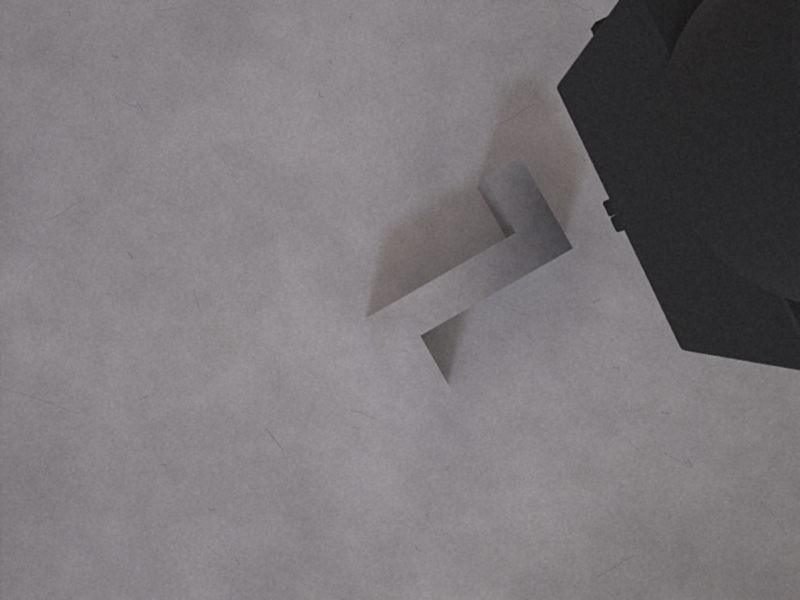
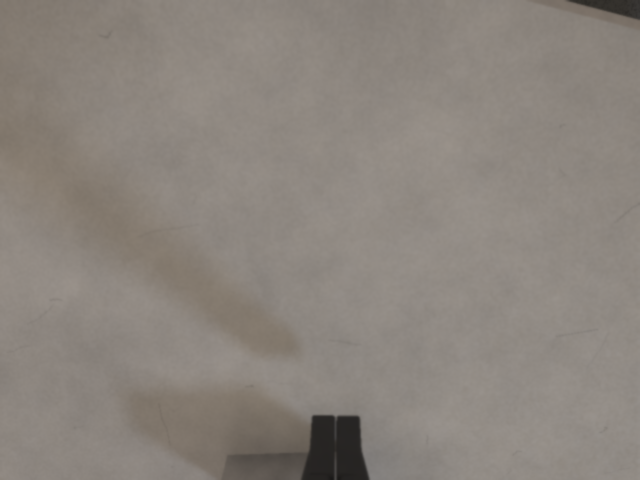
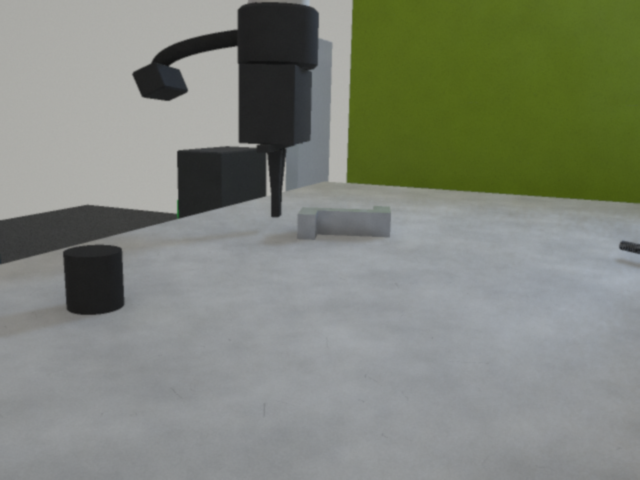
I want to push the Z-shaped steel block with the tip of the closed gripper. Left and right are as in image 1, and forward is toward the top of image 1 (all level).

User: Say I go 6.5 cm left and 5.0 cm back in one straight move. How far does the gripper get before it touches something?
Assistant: About 2.1 cm
